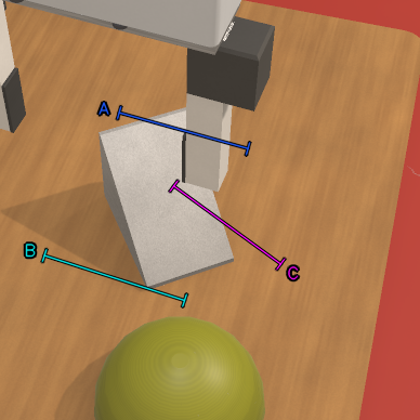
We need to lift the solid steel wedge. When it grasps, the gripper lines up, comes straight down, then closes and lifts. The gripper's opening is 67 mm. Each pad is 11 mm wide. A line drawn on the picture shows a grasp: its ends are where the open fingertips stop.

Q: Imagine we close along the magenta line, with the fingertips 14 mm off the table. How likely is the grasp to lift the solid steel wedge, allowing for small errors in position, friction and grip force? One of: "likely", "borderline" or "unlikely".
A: unlikely
